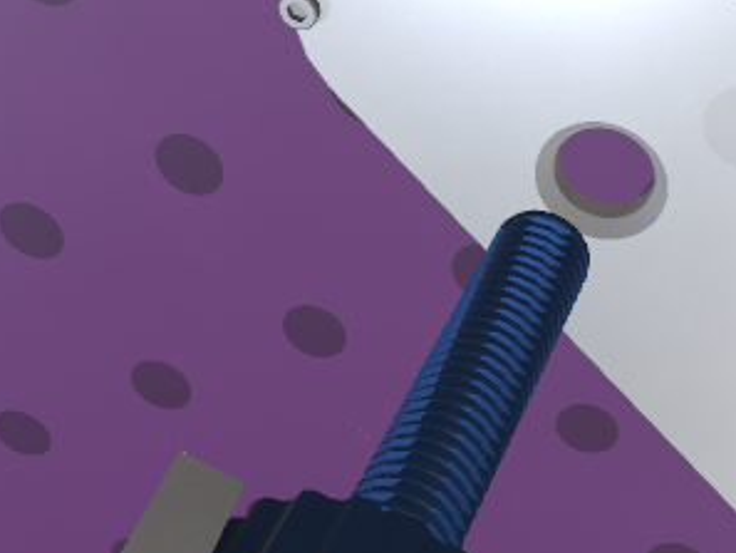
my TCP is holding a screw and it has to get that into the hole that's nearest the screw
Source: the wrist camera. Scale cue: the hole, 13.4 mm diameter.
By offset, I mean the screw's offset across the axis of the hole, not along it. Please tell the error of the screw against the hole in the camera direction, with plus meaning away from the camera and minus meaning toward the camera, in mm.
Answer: -0.6 mm

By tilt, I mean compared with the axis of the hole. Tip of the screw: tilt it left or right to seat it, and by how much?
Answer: Left by 4°

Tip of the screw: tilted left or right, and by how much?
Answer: Right by 4°

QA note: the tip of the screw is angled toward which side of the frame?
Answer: Right

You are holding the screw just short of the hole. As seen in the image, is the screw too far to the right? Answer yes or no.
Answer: No

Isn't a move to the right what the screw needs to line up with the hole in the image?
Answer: Yes

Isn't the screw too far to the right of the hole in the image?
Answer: No
